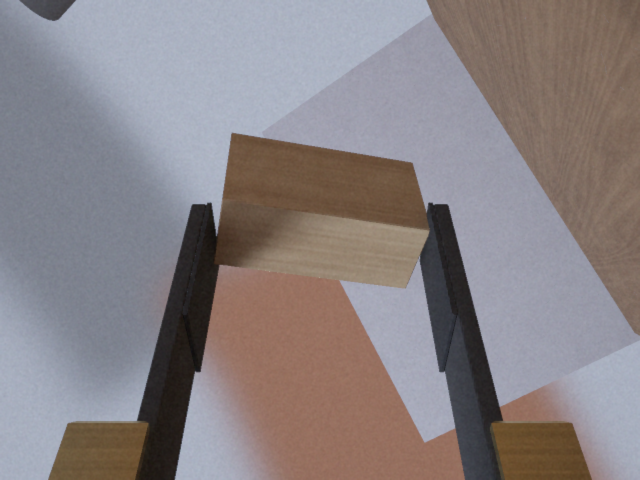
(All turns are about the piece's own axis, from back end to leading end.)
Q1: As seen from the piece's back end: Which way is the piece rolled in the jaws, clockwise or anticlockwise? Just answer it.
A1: Clockwise
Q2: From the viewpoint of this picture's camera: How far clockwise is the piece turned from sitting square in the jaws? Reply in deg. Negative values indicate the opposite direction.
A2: 12
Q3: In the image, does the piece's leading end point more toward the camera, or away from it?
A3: Away
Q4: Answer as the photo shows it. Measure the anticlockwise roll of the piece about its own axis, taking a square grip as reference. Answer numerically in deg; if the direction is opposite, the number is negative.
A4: -12
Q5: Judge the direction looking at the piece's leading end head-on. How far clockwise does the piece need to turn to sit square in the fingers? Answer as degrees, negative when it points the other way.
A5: 12
